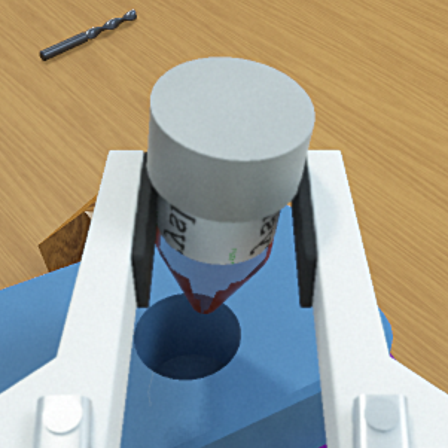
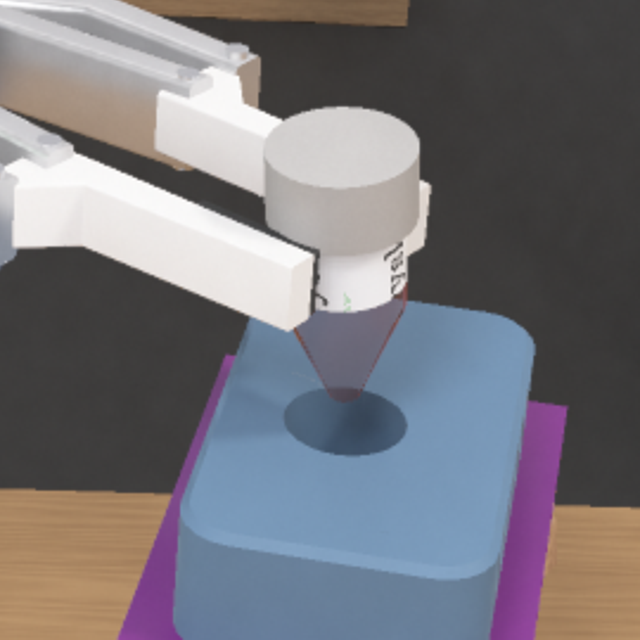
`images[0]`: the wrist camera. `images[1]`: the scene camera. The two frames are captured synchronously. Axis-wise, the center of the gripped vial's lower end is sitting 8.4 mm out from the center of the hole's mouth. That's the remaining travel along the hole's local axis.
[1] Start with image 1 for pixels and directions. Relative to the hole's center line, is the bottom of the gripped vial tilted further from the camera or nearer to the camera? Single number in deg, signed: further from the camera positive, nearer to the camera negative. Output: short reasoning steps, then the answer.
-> Bottom at [204, 302]
50 mm back along its center line: [231, 114]
If it were straight, that would be at [197, 107]
The difference has a component of 7.2 px nearer to the camera
At about 3.65 px/mm, that's 7.2 / 3.65 = 2.0 mm
Its top leans asin(2.0 / 50) = 2° that way, so its bottom points further from the camera
Final answer: 2

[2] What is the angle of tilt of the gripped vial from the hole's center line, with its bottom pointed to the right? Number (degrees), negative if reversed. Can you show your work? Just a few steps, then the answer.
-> Bottom at [204, 302]
50 mm back along its center line: [231, 114]
If it were straight, that would be at [197, 107]
The difference has a component of 33.8 px to the right
At about 6.11 px/mm, that's 33.8 / 6.11 = 5.5 mm
Its top leans asin(5.5 / 50) = 6° that way, so its bottom points to the left
Final answer: -6

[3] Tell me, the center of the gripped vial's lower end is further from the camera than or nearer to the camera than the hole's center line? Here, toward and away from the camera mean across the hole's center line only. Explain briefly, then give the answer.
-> Image 1: bottom at [204, 302], hole at [187, 334]
Image 2: bottom at [344, 393], hole at [345, 420]
Let g be the gap along the axis, d the offset away from image 1's camera, and s the offset to the right in image 1
s ≈ 3.8 mm
In image 1 it looks 6.1 mm out along the axis: 0.61 g + 0.8 d - 0.01 s = 6.1
In image 2 it looks 4.9 mm out along the axis: 0.84 g - 0.26 d - 0.48 s = 4.9
Solving: g = 8.4 mm, d = 1.3 mm
Final answer: further
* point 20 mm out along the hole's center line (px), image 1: [183, 271]
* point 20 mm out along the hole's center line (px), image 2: [354, 327]
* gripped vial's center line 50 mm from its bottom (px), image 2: [341, 156]
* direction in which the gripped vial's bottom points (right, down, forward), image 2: [0.01, 0.87, 0.49]
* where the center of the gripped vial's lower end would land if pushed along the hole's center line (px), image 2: [340, 432]
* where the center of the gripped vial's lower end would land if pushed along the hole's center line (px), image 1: [205, 328]

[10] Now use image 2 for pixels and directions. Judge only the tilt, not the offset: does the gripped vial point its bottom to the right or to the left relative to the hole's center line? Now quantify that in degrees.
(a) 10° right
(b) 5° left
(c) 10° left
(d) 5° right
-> d
